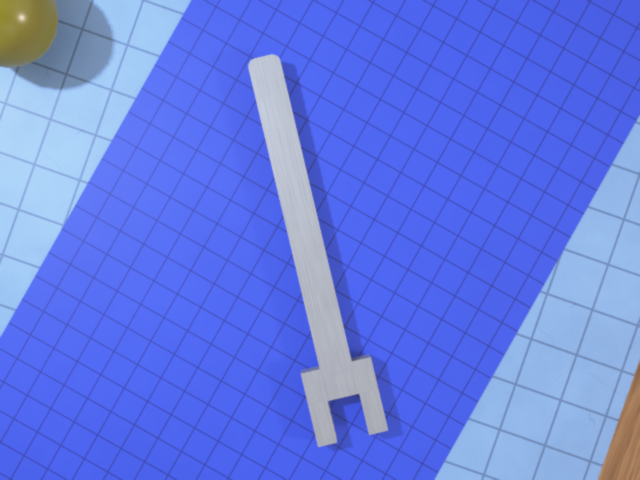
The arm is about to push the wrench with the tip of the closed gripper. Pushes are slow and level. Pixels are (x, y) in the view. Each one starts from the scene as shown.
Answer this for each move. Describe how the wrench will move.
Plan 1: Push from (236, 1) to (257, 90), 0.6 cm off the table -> It slides along with almost no turn.
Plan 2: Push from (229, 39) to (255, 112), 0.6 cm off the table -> It slides along with almost no turn.
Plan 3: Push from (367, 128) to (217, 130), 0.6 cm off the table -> It slides, and turns counterclockwise by about 20° (seen from above).
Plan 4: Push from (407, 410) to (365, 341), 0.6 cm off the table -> It slides along with almost no turn.
